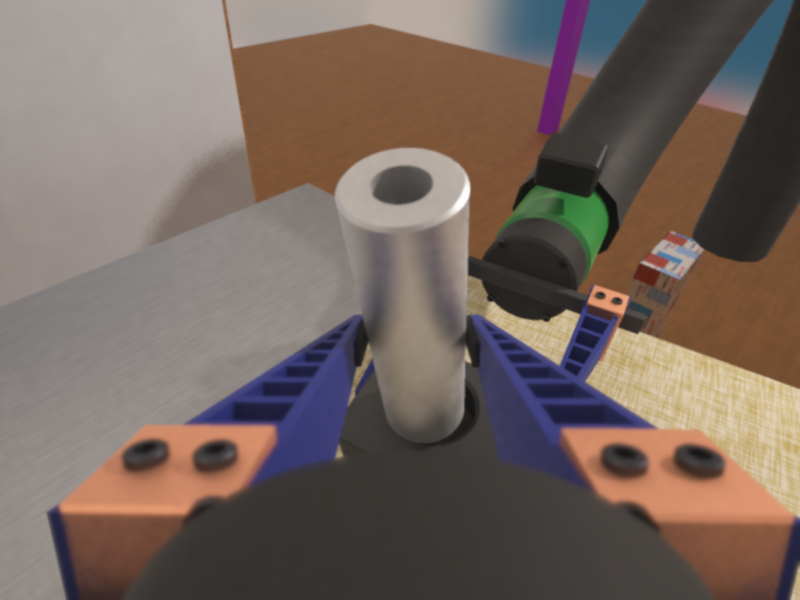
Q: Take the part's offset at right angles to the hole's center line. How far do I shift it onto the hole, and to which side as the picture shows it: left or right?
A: 4.1 mm to the right

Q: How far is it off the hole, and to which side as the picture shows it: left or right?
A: 4.1 mm to the left

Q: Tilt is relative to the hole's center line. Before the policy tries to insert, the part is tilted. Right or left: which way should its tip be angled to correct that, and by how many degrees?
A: Left, 2.4 degrees

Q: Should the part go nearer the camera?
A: No
